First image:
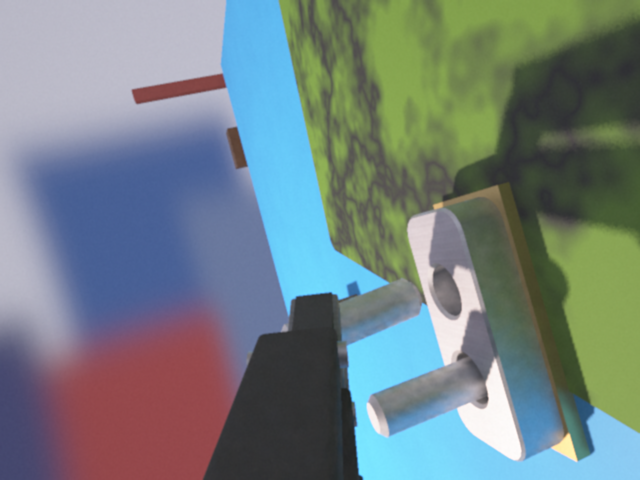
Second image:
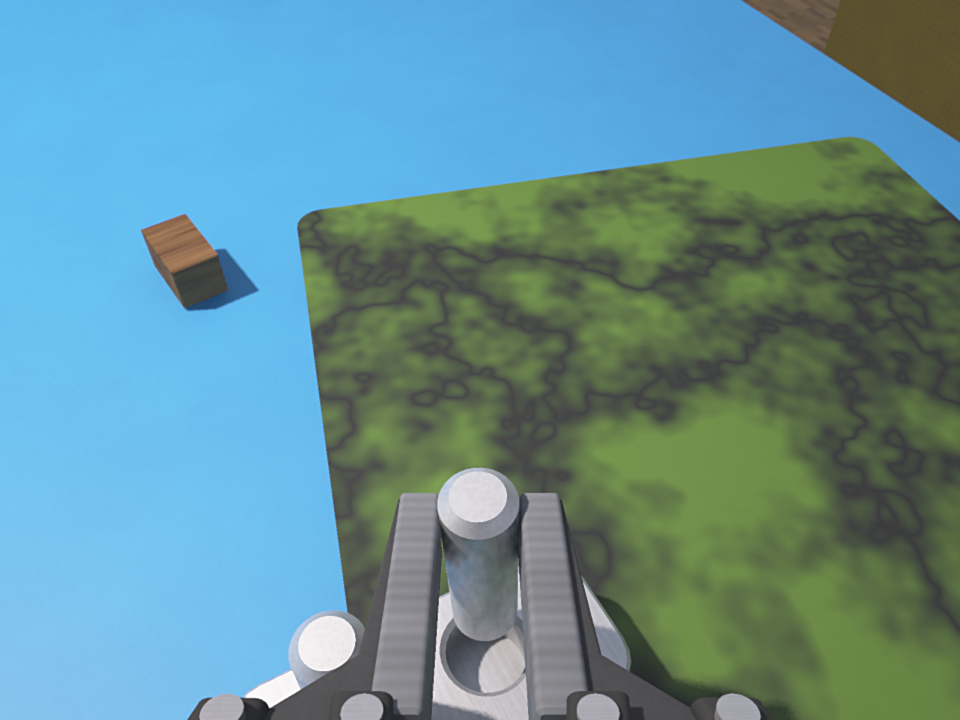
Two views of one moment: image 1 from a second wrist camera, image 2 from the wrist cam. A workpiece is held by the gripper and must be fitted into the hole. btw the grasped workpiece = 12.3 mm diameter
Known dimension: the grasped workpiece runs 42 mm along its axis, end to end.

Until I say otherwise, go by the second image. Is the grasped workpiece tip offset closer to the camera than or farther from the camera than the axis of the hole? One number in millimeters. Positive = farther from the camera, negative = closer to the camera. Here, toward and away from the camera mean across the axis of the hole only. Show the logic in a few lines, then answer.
The second image: tip at (485, 612), hole at (486, 648)
The first image: tip at (414, 295), hole at (443, 291)
Let g be the gap along the axis, d the offset away from the second image's camera, and s the offset to the right in the second image
s ≈ -0.4 mm
In the second image it looks 6.4 mm out along the axis: 0.39 g + 0.92 d = 6.4
In the first image it looks 8.7 mm out along the axis: 0.89 g + 0.34 d - 0.3 s = 8.7
Solving: g = 8.3 mm, d = 3.4 mm
Answer: 3.4
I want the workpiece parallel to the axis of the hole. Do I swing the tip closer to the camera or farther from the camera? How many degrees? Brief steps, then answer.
If it were straight, the workpiece would be seen about 26° from end-on
It's seen about 23° from end-on
Its rear end leans 26 - 23 = 3° closer to the camera, so its tip points farther from the camera
Answer: Closer, 3°
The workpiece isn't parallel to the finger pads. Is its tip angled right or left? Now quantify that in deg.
Right, 2°
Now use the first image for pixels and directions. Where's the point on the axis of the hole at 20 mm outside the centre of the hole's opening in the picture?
(385, 311)
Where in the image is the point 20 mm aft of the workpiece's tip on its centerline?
(356, 318)
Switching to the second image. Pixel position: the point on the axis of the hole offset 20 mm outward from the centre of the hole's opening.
(487, 600)
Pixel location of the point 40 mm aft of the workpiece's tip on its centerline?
(478, 504)
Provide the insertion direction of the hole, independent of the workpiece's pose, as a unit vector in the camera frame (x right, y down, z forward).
[0.00, 0.69, 0.72]
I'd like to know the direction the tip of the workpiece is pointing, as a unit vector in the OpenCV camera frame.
[0.03, 0.65, 0.76]
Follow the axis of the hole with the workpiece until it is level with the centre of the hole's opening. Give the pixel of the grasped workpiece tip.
(485, 631)
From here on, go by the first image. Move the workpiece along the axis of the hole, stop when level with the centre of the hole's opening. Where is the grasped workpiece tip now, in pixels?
(437, 287)
